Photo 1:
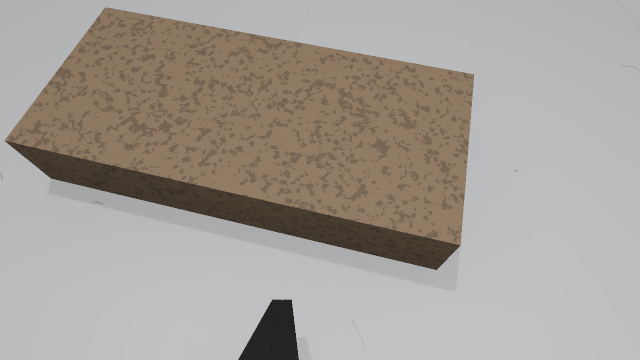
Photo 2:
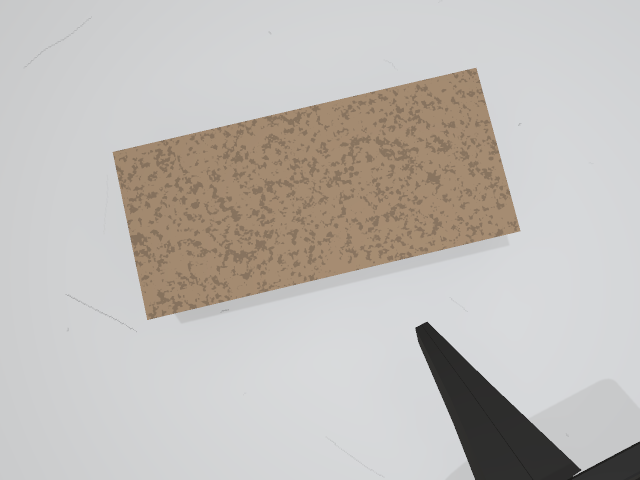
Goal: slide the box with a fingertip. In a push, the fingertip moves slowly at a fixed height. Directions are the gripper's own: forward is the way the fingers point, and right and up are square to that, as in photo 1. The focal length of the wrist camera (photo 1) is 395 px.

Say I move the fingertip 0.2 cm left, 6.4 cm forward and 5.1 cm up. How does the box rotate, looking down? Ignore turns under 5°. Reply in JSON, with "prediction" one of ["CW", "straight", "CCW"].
{"prediction": "CCW"}
